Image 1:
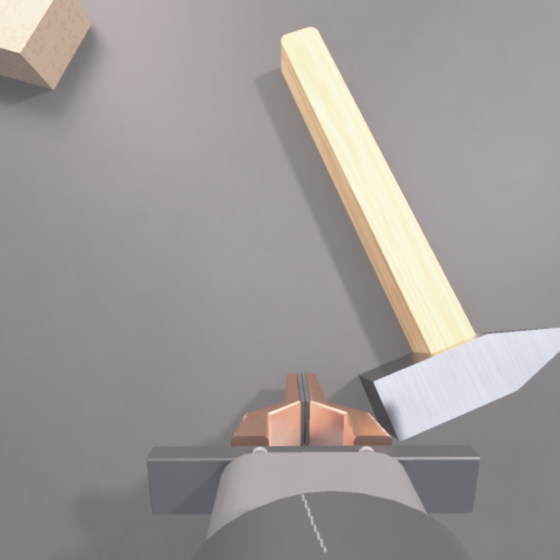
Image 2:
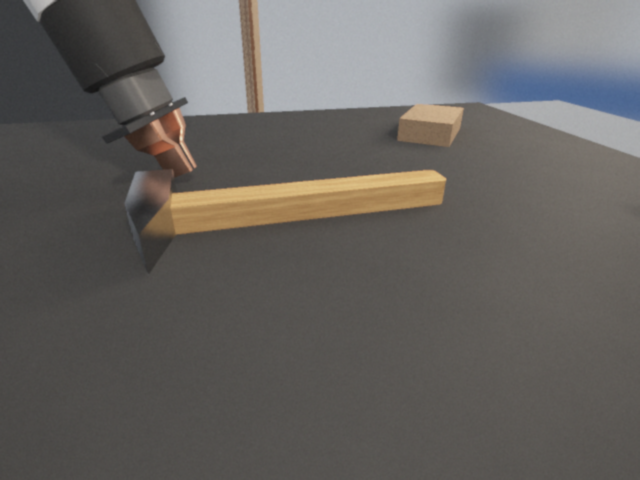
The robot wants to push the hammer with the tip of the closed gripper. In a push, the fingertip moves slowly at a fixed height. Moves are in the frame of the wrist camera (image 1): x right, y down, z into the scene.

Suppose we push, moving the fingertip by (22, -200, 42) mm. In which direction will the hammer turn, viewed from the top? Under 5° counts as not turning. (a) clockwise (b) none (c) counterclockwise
a

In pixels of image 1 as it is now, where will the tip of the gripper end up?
(329, 62)

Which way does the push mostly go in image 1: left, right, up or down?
up

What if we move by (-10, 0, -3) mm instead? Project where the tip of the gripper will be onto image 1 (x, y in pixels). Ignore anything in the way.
(281, 395)

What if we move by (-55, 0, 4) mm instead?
(195, 390)
